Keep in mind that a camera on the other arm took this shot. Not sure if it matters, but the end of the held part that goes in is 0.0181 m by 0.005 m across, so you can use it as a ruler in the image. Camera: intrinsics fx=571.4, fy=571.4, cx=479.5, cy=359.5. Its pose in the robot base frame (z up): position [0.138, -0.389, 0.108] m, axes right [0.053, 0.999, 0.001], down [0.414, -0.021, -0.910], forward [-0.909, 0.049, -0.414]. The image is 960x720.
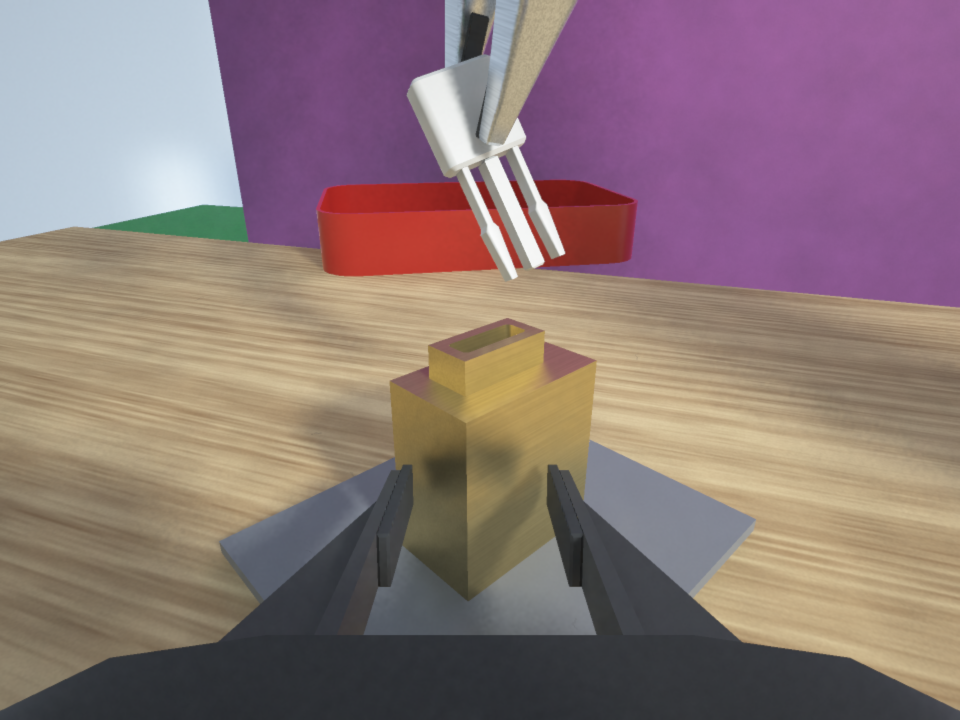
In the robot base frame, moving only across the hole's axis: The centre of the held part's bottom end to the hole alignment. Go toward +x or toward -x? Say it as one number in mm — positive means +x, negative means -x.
21.1
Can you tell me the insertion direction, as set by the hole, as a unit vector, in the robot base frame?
[0.00, 0.00, -1.00]
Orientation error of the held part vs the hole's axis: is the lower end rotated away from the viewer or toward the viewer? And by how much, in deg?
Toward, 14°
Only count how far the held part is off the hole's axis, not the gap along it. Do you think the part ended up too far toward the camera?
No
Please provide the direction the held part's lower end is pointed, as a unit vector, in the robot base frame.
[0.26, 0.41, -0.87]
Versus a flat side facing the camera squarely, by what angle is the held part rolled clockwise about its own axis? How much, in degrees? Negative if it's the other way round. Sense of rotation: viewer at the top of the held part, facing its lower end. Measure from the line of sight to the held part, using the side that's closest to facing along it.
-26
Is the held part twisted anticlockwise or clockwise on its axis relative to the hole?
Clockwise
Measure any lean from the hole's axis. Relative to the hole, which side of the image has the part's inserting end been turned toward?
Right
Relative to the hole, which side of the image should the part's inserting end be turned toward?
Left
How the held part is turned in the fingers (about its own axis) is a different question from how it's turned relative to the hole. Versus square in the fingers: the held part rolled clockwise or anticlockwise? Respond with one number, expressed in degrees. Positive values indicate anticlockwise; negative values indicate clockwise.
11
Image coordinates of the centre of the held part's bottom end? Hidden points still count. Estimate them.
x=535, y=267
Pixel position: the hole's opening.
x=488, y=337
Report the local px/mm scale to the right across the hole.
4.4
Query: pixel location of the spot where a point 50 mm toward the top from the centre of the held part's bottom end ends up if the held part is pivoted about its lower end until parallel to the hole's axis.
x=544, y=42
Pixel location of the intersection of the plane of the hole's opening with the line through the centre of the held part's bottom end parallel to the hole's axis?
x=533, y=306
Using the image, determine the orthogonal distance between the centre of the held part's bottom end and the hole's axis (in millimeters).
25.0 mm
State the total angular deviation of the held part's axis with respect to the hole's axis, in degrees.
29°
